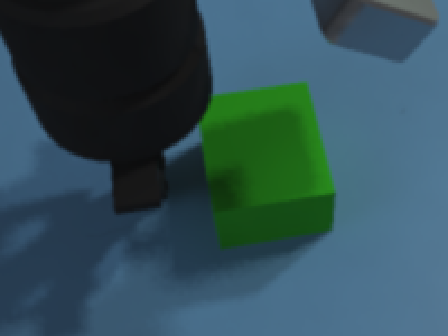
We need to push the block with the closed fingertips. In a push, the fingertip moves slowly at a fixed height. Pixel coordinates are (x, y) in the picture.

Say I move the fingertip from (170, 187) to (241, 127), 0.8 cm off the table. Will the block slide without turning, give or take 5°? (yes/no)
no
